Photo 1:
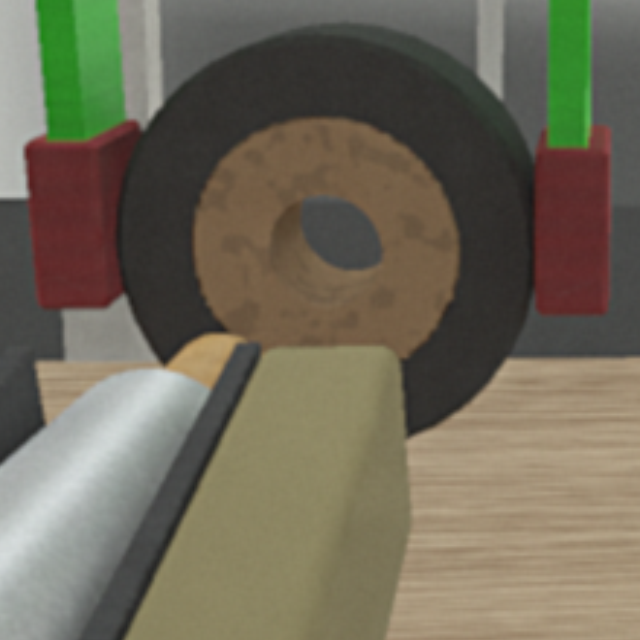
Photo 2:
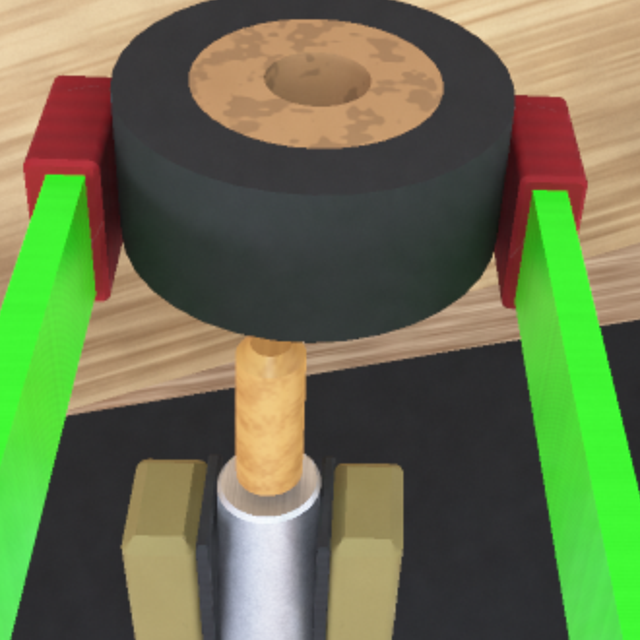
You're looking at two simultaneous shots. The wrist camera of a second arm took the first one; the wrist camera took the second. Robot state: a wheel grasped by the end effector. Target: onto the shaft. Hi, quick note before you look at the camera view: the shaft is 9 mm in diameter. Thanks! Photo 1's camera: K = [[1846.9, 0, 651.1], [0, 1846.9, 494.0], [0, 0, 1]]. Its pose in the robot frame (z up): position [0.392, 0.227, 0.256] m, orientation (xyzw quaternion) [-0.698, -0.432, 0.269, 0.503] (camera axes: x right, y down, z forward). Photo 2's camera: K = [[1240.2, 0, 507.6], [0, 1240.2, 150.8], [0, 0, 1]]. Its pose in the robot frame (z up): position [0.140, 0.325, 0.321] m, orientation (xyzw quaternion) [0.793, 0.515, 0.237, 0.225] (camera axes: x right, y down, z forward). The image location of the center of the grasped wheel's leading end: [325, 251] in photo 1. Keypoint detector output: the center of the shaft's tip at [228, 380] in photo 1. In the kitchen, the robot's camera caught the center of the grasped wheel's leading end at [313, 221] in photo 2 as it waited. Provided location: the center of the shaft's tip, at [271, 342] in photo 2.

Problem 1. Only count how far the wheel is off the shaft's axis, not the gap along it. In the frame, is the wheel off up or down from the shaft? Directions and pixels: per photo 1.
up
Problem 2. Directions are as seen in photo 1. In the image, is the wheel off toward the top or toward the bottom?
Top
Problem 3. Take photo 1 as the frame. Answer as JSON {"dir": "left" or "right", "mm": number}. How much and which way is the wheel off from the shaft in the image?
{"dir": "right", "mm": 4.9}
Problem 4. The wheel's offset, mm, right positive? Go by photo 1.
4.9 mm
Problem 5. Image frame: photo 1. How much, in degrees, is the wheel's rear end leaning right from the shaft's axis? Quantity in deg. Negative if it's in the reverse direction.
0
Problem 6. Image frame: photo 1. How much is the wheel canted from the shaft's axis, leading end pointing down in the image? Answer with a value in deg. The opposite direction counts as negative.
+1
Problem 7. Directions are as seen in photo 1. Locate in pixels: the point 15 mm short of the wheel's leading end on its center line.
[347, 226]
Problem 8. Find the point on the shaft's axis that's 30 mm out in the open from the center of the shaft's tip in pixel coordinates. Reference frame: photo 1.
[288, 311]
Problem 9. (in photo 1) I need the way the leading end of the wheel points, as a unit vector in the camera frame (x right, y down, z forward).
[0.02, 0.31, -0.95]
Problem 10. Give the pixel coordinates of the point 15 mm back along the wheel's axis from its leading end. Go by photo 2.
[317, 108]
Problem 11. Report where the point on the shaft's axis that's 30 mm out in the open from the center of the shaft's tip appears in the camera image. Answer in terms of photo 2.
[273, 145]
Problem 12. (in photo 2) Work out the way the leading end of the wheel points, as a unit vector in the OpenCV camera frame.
[-0.11, 0.83, 0.55]
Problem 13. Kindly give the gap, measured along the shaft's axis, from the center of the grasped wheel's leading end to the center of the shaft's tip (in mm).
24.5 mm
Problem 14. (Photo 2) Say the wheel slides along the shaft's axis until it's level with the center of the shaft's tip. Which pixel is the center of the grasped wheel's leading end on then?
[308, 381]
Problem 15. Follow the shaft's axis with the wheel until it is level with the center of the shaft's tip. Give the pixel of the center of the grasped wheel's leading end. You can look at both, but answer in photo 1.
[281, 300]
